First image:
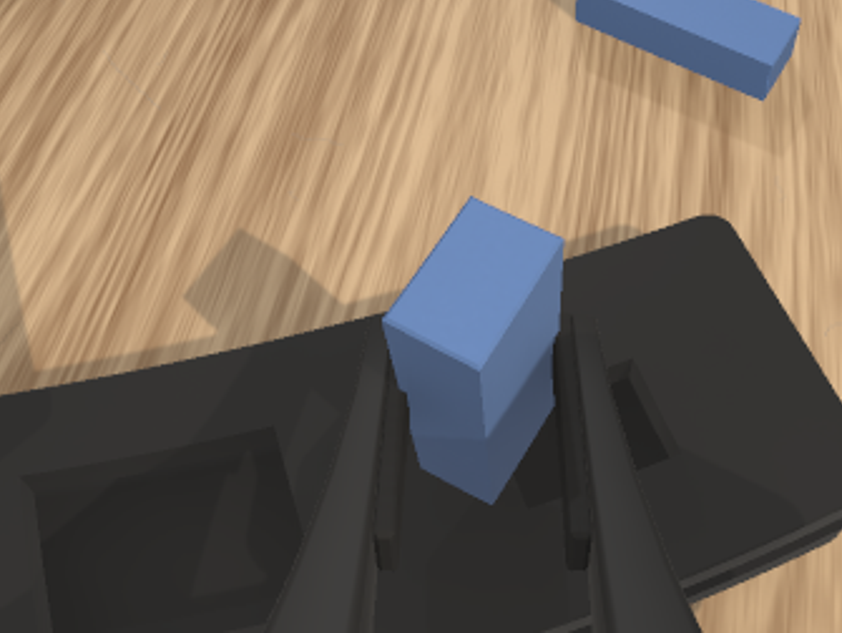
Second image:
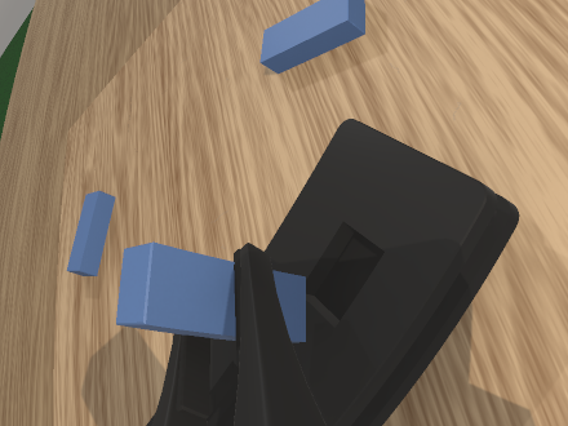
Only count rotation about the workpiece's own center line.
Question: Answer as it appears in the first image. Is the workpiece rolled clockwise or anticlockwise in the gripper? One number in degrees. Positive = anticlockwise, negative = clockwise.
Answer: -30.2
